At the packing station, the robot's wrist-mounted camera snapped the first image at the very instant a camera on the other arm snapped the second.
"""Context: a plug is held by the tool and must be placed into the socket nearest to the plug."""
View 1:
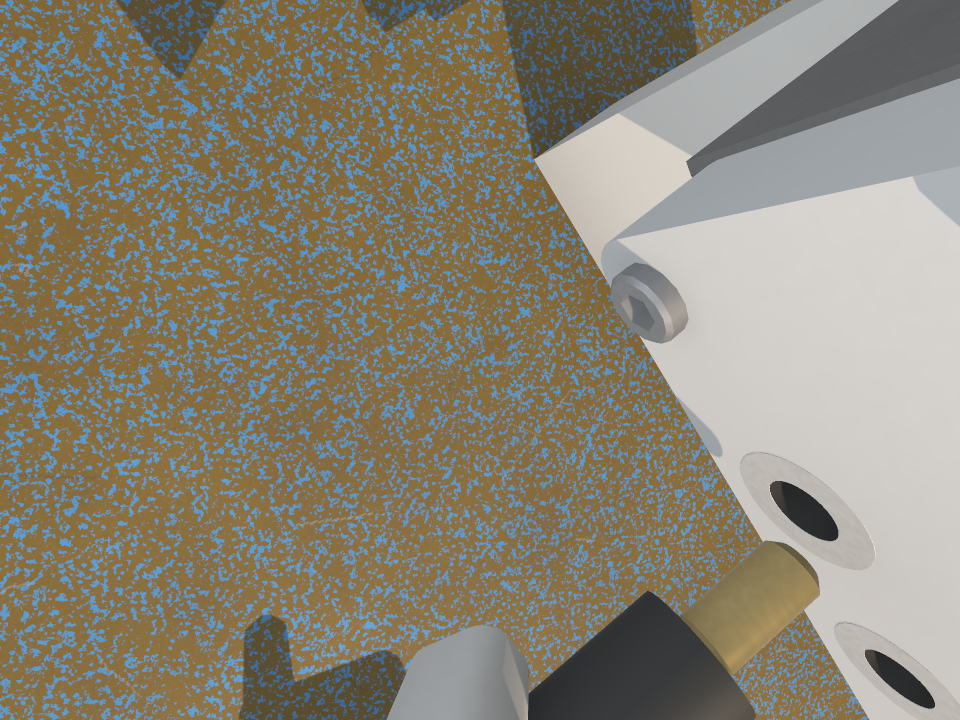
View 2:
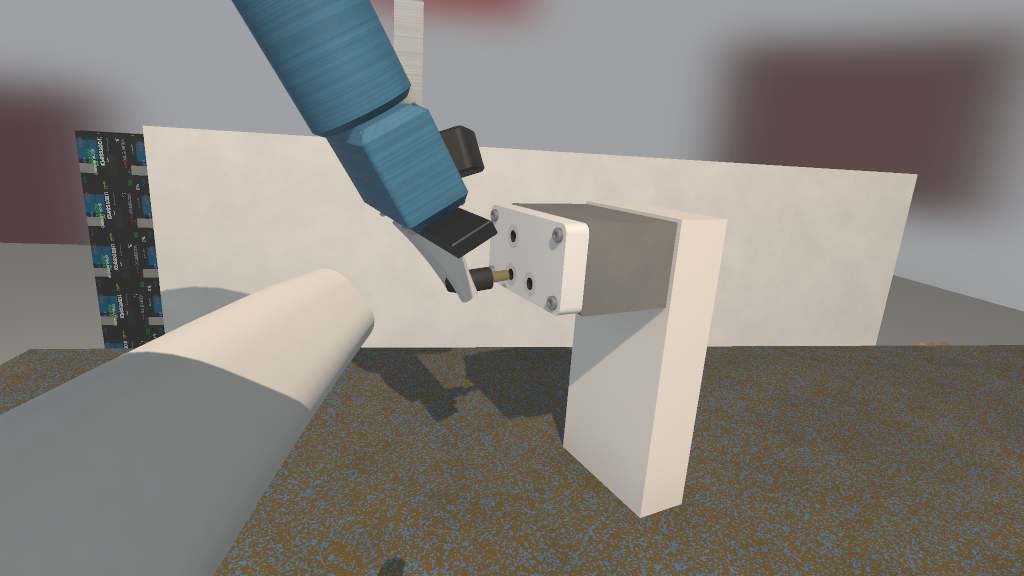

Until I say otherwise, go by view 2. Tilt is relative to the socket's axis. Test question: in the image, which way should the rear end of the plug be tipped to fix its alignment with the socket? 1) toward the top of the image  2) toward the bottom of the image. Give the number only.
1

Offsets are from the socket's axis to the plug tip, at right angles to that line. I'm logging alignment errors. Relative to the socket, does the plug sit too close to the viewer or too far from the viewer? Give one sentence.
It sits too close to the viewer.
